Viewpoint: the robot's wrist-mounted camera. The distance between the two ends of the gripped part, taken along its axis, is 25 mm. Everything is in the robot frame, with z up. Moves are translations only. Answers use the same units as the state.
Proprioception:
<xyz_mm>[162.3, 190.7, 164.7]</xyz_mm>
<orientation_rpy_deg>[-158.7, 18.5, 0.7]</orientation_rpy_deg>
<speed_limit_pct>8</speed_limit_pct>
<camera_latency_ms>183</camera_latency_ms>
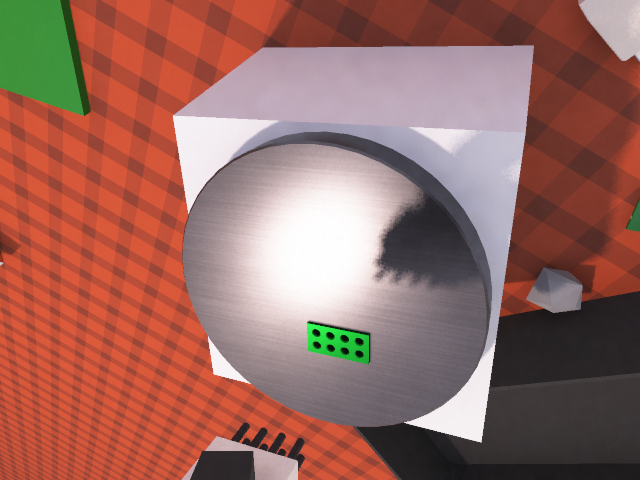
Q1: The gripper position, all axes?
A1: [162.3, 190.7, 164.7]
